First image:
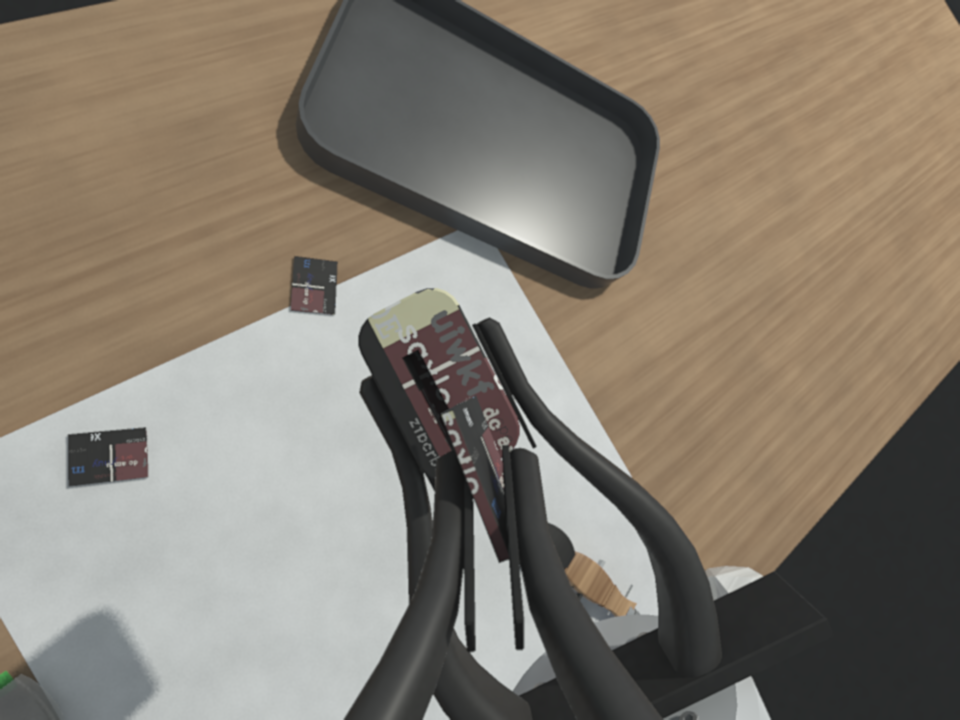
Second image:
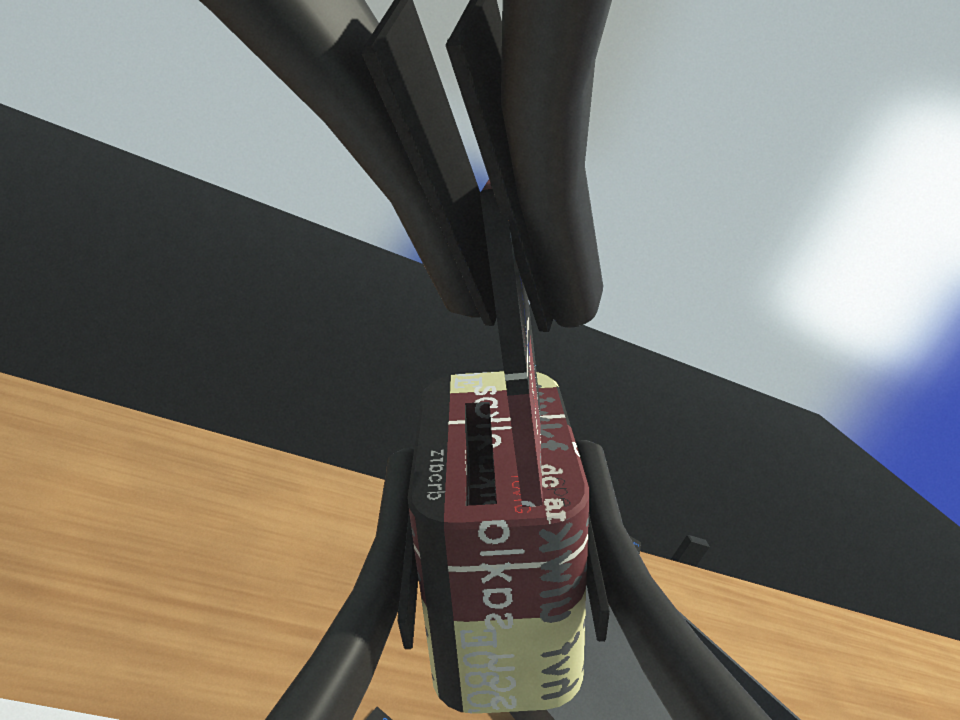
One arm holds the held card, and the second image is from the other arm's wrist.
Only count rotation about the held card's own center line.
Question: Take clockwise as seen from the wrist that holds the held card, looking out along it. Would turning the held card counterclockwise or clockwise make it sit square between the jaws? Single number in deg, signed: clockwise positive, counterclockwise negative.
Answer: 19
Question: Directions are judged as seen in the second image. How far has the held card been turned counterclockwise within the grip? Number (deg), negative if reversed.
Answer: 19
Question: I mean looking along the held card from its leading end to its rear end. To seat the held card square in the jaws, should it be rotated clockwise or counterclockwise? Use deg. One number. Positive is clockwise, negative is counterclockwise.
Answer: -19
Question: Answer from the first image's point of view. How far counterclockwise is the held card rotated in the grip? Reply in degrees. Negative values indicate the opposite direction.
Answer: 19
